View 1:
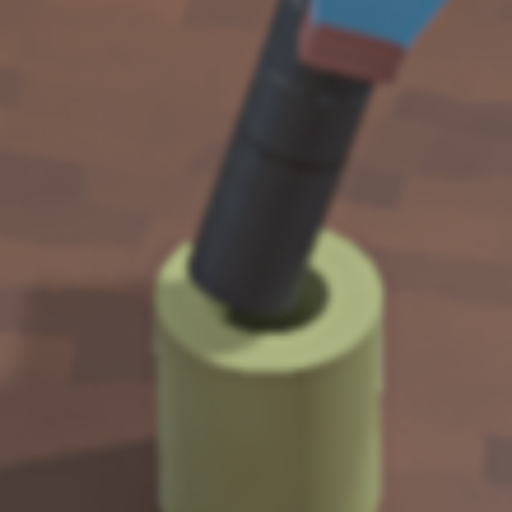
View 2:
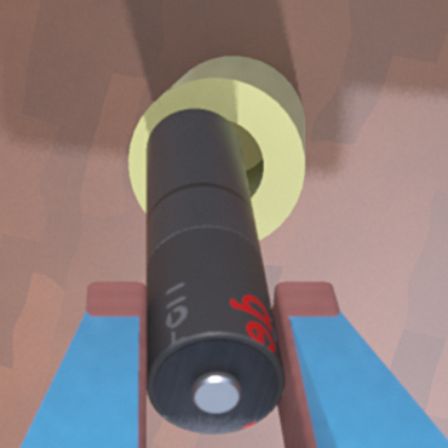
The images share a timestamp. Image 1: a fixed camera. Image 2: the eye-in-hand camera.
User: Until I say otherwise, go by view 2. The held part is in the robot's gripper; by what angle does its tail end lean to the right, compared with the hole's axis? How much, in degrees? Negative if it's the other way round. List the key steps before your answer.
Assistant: Tip at (193, 149)
50 mm back along its center line: (215, 388)
If it were straight, that would be at (129, 252)
The difference has a component of 83.3 px to the right
At about 9.94 px/mm, that's 83.3 / 9.94 = 8.4 mm
Its tail end leans asin(8.4 / 50) = 10° that way, so its tip points to the left
=> 10
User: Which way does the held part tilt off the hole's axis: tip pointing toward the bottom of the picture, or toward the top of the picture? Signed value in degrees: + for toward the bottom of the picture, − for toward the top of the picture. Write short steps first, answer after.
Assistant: Tip at (193, 149)
50 mm back along its center line: (215, 388)
If it were straight, that would be at (129, 252)
The difference has a component of 141.4 px toward the bottom of the picture
At about 9.38 px/mm, that's 141.4 / 9.38 = 15.1 mm
Its tail end leans asin(15.1 / 50) = 18° that way, so its tip points toward the top of the picture
=> -18
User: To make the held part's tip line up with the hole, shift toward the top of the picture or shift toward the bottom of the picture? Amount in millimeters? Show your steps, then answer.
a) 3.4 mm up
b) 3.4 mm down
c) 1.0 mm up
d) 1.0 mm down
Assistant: Tip at (193, 149), hole at (215, 166)
Gap along the axis ≈ 4.5 mm
Pushed straight in, it lands at (196, 143)
Its miss has a component of 21.6 px toward the top of the picture
Scale that way ≈ 6.28 px/mm
Offset = 21.6 / 6.28 = 3.4 mm
=> b
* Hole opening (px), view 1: (268, 294)
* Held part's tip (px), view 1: (240, 283)
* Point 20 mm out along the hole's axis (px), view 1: (268, 169)
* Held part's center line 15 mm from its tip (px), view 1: (277, 181)
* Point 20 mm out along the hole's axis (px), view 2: (200, 198)
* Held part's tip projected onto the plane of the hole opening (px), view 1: (240, 311)
